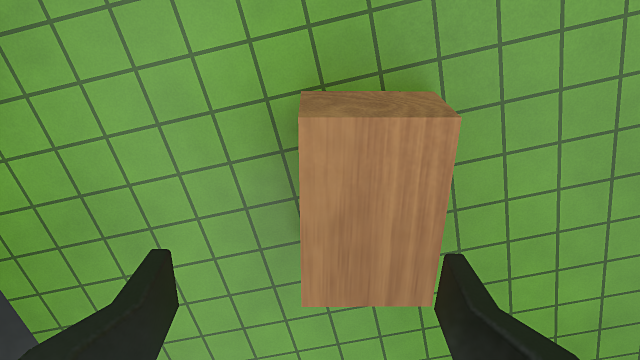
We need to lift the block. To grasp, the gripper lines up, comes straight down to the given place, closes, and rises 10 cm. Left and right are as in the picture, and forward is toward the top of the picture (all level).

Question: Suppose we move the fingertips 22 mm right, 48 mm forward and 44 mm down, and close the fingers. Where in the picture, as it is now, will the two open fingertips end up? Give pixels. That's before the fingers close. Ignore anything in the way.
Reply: (256, 84) and (484, 90)

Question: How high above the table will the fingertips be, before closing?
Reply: 21 mm

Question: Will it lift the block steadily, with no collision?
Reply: Yes.

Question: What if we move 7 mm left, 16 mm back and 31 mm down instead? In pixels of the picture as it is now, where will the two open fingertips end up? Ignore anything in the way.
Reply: (186, 259) and (393, 262)

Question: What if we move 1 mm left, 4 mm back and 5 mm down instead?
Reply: (177, 279) and (428, 283)
